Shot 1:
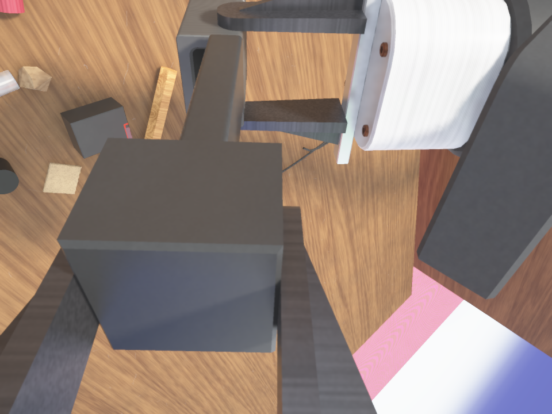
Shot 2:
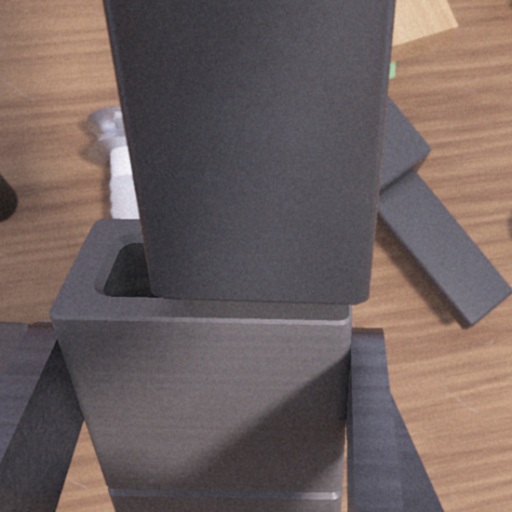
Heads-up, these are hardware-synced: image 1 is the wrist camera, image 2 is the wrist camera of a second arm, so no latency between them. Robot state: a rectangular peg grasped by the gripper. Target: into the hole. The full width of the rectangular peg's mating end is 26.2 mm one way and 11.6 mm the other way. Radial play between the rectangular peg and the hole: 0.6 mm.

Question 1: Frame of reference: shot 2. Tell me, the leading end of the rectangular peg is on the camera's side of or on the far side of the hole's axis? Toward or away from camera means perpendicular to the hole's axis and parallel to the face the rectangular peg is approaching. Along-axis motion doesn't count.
camera's side

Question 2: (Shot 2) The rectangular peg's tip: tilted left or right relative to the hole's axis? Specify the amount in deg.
left, 1°

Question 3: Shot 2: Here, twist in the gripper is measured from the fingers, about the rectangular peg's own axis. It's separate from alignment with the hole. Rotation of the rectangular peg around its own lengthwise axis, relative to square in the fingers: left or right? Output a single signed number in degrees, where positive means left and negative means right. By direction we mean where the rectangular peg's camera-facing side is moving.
0

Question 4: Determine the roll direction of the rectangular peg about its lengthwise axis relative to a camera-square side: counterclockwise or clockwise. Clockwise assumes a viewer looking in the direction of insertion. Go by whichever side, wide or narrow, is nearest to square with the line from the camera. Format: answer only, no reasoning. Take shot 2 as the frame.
clockwise

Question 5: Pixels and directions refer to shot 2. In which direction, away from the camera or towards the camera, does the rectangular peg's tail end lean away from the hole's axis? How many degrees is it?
away, 1°

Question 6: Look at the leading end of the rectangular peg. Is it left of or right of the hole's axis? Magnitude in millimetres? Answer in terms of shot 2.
right, 6.6 mm
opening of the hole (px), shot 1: (212, 85)
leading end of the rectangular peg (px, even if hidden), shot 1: (227, 69)
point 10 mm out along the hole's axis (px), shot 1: (210, 99)
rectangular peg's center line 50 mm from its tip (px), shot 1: (211, 153)
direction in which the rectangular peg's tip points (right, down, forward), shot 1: [0.00, -0.70, 0.71]
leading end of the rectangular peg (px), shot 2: (264, 280)
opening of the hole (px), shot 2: (212, 264)
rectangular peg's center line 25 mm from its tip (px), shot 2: (257, 80)
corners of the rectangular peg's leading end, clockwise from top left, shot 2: (176, 256), (357, 262), (359, 305), (162, 299)
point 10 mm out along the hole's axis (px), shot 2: (204, 199)
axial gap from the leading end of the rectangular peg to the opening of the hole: 2.3 mm
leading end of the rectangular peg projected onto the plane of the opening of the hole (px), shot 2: (264, 294)
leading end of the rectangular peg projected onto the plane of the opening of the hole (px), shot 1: (227, 66)

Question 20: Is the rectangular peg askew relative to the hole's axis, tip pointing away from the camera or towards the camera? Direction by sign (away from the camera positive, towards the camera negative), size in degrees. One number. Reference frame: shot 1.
1

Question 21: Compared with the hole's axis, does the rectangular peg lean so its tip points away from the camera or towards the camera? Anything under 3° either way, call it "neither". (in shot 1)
neither
